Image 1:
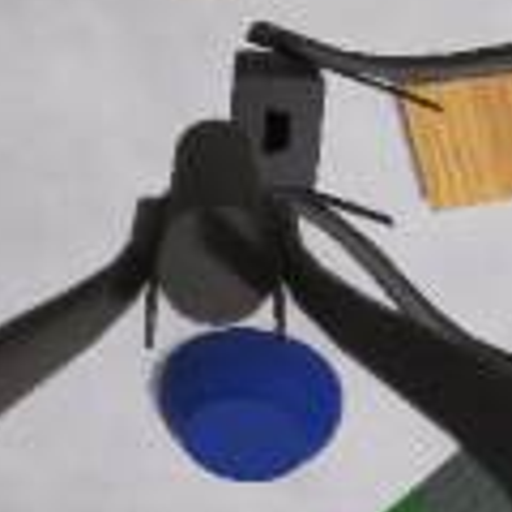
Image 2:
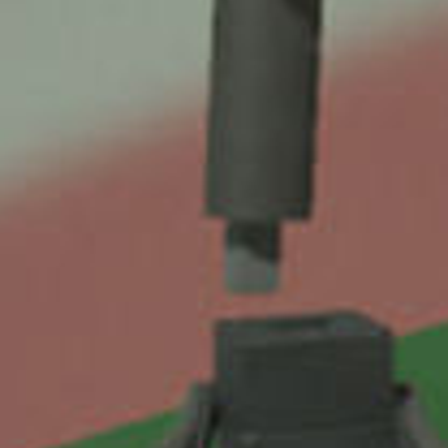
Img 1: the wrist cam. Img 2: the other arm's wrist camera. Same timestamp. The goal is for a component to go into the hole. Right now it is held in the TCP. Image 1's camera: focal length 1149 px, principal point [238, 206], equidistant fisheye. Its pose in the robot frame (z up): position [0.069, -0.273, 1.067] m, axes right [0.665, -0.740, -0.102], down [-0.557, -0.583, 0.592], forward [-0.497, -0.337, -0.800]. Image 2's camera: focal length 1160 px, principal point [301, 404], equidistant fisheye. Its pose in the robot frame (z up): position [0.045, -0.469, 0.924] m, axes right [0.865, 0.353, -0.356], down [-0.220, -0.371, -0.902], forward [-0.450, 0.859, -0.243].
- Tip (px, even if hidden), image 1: [214, 149]
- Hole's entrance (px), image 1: [277, 131]
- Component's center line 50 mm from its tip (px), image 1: [215, 223]
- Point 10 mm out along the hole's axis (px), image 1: [280, 146]
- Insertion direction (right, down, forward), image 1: [-0.02, -0.31, 0.95]
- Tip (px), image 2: [254, 291]
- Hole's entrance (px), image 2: [301, 324]
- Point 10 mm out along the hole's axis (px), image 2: [299, 246]
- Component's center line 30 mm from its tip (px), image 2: [264, 69]
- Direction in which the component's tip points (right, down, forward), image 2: [-0.05, 0.97, 0.24]
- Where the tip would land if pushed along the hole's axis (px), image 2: [255, 311]
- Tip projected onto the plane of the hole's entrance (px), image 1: [214, 145]
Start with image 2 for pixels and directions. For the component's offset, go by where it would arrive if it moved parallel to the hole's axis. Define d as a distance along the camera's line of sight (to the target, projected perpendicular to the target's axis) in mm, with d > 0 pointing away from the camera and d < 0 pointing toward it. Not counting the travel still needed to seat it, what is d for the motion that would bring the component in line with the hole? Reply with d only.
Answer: -9.7
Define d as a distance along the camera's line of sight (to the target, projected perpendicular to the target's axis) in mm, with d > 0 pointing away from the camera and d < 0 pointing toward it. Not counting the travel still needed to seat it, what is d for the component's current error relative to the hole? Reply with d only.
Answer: 9.7
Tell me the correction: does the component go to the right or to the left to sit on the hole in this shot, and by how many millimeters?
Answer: To the right, 6.0 millimeters
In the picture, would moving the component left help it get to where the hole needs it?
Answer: No
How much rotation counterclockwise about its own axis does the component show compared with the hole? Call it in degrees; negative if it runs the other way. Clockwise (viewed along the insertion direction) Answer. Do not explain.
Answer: 3
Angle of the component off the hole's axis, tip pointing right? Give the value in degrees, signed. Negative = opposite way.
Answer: -4
